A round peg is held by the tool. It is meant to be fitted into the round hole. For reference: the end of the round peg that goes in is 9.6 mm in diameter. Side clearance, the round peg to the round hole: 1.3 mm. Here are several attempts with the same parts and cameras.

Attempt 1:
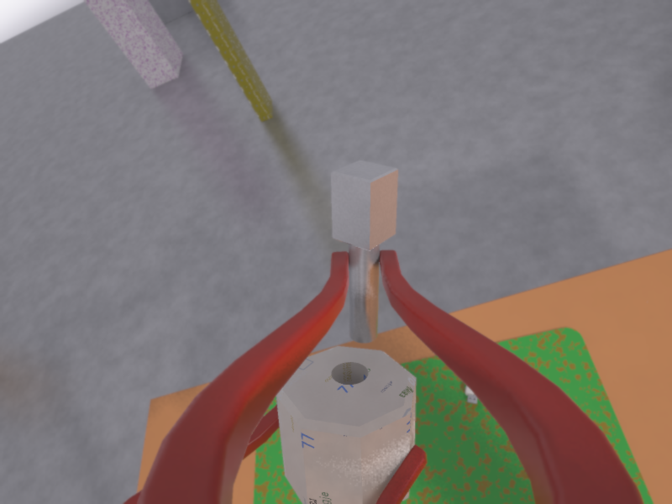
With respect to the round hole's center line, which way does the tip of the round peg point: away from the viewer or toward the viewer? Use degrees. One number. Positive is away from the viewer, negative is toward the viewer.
5

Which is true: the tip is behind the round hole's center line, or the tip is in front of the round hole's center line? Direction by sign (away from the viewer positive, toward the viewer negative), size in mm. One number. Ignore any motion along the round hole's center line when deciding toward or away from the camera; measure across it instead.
10
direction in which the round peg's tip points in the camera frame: [0.02, 0.88, 0.47]

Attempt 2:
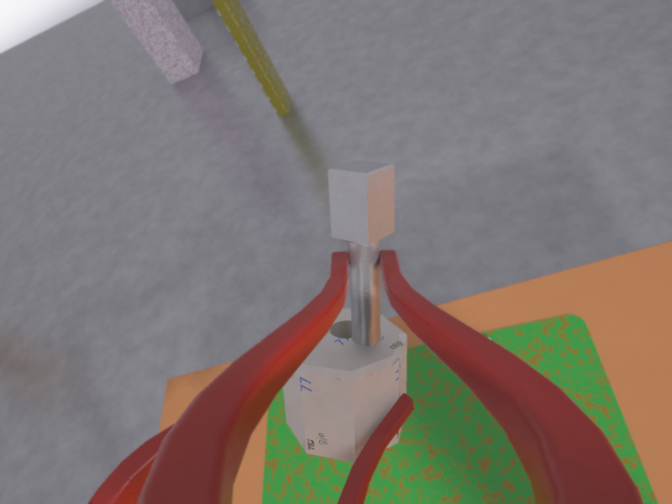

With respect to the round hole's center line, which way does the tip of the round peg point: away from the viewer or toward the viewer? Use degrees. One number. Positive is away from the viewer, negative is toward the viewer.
0

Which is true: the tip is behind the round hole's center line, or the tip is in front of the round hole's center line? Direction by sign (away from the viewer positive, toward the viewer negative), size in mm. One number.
-12
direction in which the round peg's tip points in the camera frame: [0.05, 0.92, 0.38]

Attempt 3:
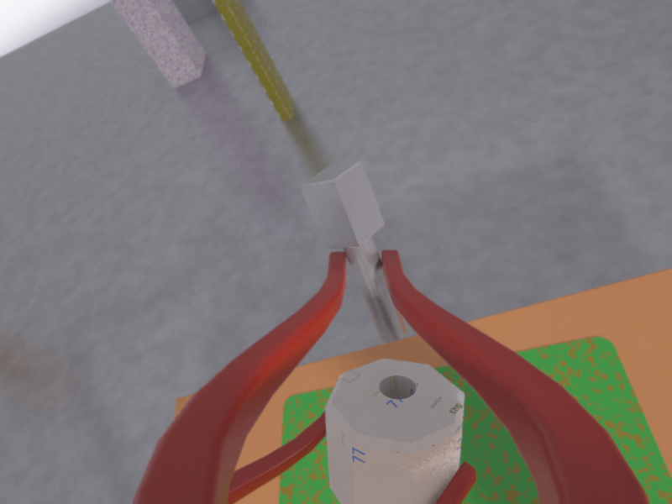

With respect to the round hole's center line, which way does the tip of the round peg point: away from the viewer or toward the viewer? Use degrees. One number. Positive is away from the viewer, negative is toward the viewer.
2

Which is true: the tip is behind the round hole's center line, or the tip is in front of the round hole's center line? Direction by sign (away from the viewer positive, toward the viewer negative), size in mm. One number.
9
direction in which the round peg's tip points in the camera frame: [0.36, 0.86, 0.36]

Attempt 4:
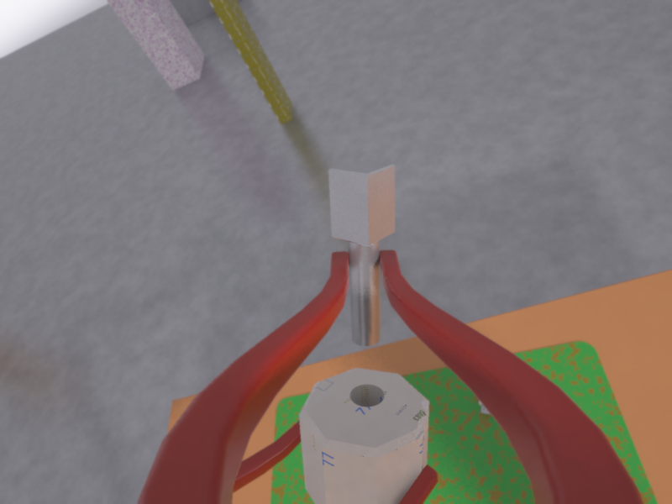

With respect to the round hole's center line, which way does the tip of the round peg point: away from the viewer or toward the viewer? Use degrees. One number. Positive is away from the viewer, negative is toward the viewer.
0

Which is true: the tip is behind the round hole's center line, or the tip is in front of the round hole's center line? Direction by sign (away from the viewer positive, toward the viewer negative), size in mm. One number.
0
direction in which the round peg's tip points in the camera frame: [0.04, 0.92, 0.38]

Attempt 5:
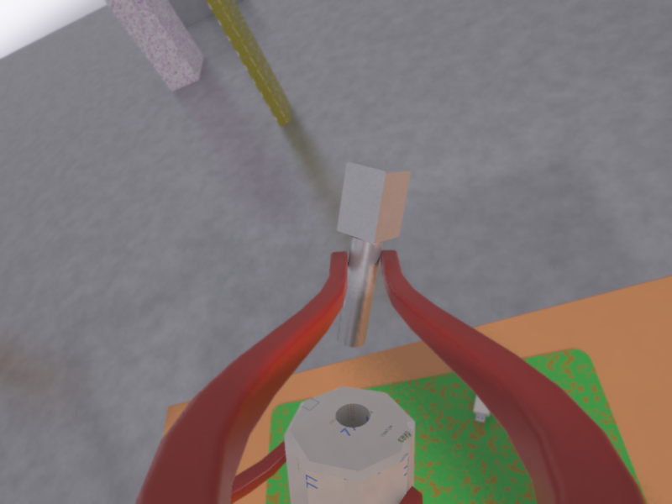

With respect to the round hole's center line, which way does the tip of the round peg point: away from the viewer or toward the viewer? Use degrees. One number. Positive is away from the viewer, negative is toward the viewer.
-3

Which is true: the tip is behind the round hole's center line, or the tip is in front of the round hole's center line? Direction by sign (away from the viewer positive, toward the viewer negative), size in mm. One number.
2
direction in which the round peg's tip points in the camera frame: [-0.13, 0.94, 0.33]

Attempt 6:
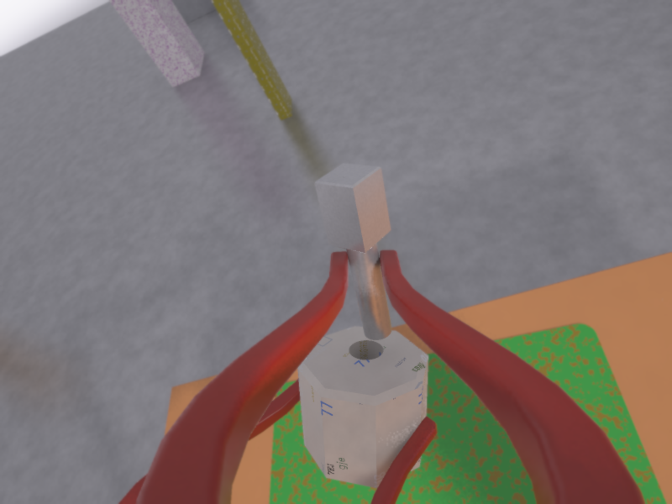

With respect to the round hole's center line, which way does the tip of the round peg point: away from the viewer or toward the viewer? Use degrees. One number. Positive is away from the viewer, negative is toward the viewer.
9

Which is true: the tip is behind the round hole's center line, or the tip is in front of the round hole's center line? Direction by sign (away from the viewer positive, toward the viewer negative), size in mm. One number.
-2
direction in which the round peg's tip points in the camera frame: [0.19, 0.84, 0.50]

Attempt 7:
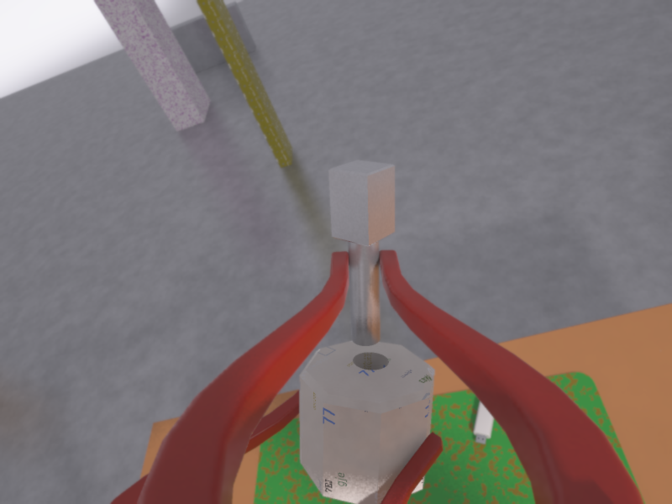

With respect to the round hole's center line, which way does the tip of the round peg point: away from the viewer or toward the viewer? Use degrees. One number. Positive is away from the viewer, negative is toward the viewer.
6

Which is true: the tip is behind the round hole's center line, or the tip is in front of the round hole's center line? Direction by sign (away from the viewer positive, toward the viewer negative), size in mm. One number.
0
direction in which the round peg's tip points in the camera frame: [0.04, 0.92, 0.38]

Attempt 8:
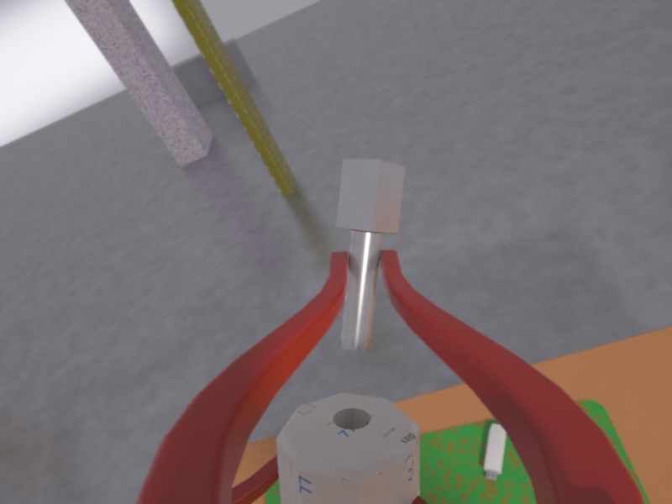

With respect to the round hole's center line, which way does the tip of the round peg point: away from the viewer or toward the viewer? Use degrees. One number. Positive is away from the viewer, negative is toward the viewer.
-9

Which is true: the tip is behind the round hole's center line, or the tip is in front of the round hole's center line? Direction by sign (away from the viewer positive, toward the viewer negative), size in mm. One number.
3
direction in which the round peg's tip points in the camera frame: [-0.10, 0.99, 0.08]
